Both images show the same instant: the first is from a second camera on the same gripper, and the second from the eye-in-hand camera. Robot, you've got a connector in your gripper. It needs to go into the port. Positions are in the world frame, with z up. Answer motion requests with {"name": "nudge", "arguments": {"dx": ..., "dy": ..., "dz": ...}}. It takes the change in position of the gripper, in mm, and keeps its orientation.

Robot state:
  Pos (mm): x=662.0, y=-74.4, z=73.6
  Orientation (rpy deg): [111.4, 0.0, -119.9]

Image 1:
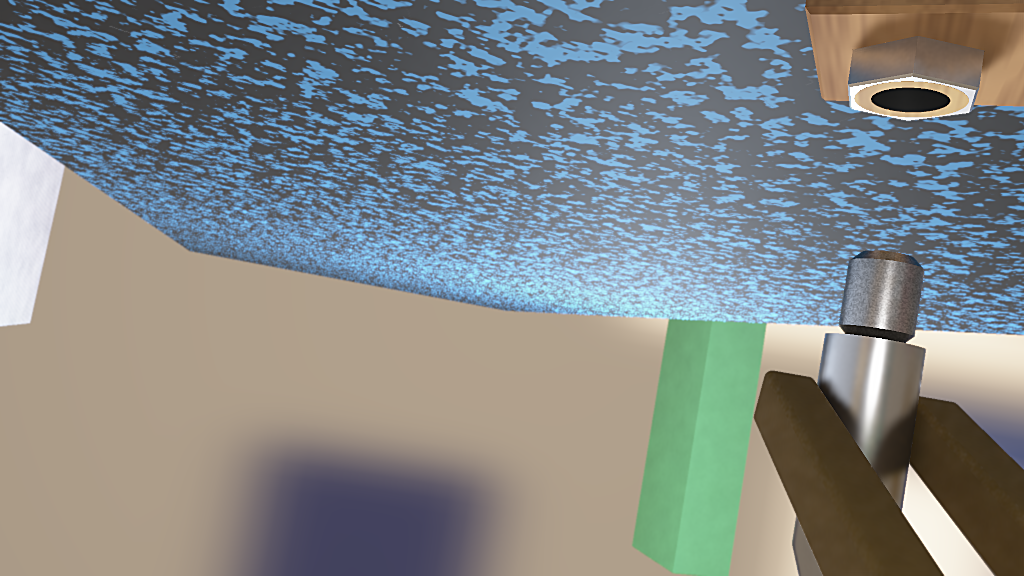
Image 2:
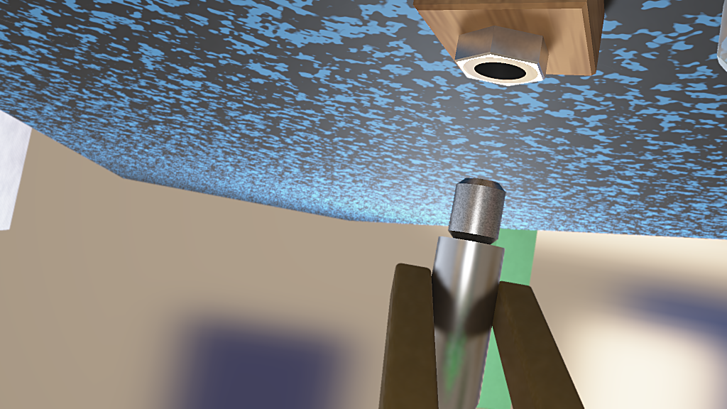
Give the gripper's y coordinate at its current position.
-74.4 mm
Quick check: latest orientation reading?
[111.4, 0.0, -119.9]
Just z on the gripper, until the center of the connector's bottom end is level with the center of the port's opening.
{"name": "nudge", "arguments": {"dx": 0.0, "dy": 0.0, "dz": -25.8}}
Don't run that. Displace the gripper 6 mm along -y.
{"name": "nudge", "arguments": {"dx": 0.0, "dy": -6.0, "dz": 0.0}}
